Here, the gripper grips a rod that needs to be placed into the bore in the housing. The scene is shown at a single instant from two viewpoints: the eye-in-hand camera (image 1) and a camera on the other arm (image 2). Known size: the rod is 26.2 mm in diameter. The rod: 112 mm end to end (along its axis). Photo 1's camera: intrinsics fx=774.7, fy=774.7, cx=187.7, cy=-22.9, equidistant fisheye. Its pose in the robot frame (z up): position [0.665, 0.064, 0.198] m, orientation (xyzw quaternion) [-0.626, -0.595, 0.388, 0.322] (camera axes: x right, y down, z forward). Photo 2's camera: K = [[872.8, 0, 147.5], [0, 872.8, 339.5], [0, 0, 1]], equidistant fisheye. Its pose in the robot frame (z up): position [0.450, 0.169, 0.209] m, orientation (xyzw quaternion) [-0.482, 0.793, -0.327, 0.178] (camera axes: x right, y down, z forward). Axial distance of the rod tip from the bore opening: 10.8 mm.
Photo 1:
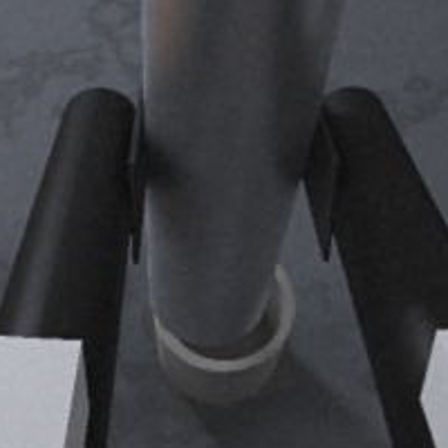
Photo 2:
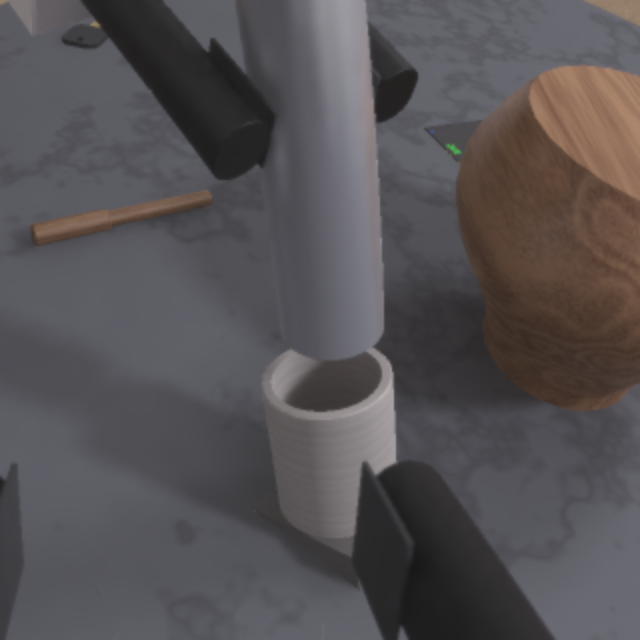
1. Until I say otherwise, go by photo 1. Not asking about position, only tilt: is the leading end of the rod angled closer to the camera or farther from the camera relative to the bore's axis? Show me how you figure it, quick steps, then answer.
Leading end at [207, 295]
50 mm back along its center line: [222, 178]
If it were straight, that would be at [214, 201]
The difference has a component of 24.9 px farther from the camera
At about 5.22 px/mm, that's 24.9 / 5.22 = 4.8 mm
Its rear end leans asin(4.8 / 50) = 6° that way, so its leading end points closer to the camera
=> Closer

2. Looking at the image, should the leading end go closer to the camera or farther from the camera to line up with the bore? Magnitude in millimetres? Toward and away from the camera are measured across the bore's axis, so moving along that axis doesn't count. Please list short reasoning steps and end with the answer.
Photo 1: leading end at [207, 295], bore at [224, 304]
Photo 2: leading end at [332, 332], bore at [326, 376]
Let g be the gap along the axis, d the offset away from photo 1's camera, and s the offset to the right in photo 1
s ≈ -4.1 mm
In photo 1 it looks 1.3 mm out along the axis: 0.31 g + 0.95 d + 0.03 s = 1.3
In photo 2 it looks 10.9 mm out along the axis: 0.8 g - 0.54 d - 0.26 s = 10.9
Solving: g = 10.9 mm, d = -2.1 mm
=> 2.1 mm farther

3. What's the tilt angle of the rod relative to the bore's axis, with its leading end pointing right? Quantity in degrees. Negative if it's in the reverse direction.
-1
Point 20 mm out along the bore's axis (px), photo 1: [228, 275]
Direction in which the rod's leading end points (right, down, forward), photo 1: [-0.03, 0.74, 0.68]
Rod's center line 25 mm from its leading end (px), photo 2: [326, 249]
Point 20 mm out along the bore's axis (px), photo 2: [319, 310]
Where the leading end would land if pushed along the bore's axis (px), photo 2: [336, 366]
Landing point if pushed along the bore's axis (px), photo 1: [206, 310]

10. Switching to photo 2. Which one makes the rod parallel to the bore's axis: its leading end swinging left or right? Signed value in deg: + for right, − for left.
1

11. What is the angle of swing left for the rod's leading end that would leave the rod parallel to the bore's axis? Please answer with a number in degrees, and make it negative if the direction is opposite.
-1
